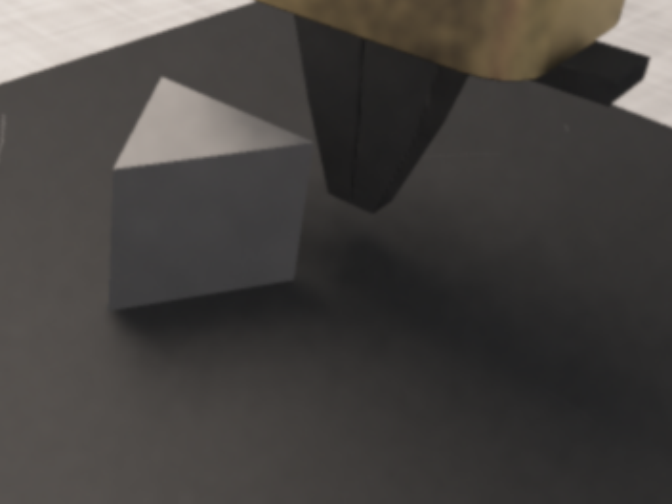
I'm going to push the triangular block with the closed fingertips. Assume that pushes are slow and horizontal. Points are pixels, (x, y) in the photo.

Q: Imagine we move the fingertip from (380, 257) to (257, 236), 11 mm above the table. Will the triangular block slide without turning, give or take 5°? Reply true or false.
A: true

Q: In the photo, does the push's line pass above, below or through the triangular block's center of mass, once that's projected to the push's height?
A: Through it

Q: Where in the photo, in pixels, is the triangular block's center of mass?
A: (190, 197)

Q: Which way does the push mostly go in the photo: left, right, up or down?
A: left
